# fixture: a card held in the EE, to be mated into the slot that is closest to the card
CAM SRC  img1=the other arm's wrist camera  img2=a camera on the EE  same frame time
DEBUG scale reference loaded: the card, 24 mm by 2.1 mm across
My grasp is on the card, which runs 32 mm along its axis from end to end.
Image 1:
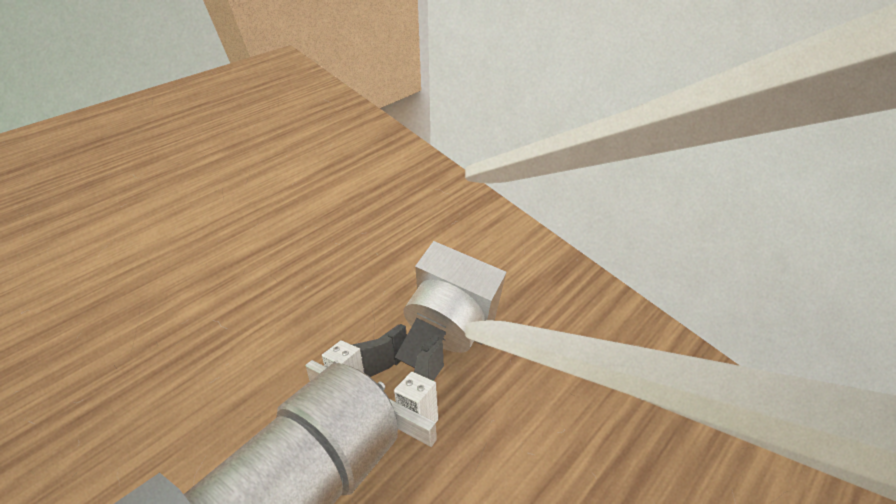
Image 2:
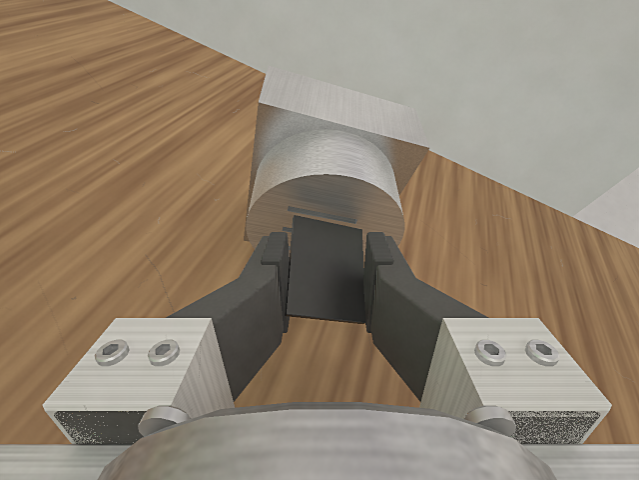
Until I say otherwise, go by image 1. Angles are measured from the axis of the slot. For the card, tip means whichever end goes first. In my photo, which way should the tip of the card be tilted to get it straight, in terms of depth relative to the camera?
Away from the camera
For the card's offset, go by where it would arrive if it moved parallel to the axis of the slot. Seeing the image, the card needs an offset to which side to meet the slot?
The left
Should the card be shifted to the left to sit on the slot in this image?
Yes
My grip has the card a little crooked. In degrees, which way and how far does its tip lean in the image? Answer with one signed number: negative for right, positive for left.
4.2°
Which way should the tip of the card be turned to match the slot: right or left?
Right
